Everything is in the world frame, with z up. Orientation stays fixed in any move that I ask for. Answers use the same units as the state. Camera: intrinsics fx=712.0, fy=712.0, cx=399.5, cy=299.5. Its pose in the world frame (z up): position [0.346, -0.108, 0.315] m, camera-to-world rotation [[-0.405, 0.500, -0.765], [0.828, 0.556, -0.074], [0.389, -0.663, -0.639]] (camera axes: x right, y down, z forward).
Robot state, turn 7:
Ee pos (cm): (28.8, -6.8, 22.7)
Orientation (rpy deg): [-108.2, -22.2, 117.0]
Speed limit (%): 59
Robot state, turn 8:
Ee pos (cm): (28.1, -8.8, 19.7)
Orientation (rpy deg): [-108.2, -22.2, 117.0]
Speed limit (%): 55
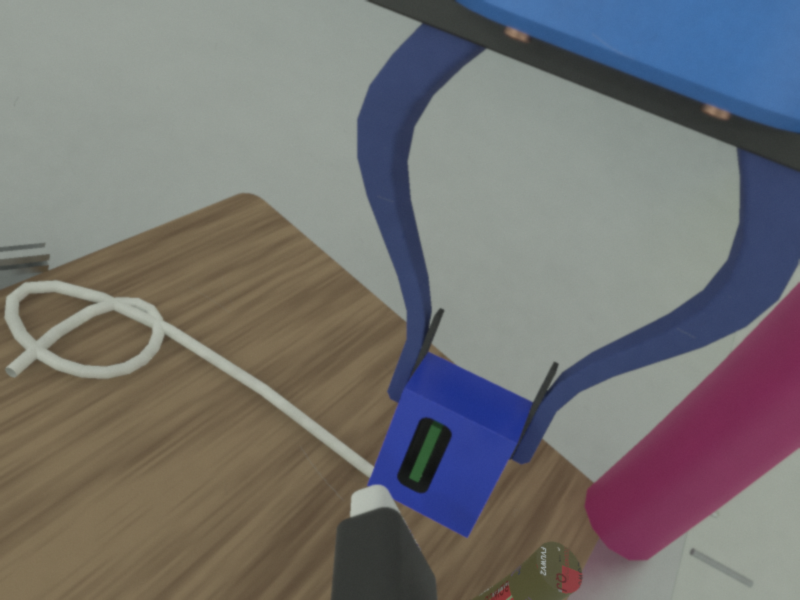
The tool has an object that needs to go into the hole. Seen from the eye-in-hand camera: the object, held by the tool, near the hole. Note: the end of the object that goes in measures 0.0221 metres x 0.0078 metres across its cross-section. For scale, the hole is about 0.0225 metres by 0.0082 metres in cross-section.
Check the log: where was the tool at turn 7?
(28.8, -6.8, 22.7)

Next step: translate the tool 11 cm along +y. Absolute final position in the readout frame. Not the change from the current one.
(28.1, 2.2, 19.7)

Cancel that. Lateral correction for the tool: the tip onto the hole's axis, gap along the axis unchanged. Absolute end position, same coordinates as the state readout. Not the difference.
(28.1, -8.8, 19.9)
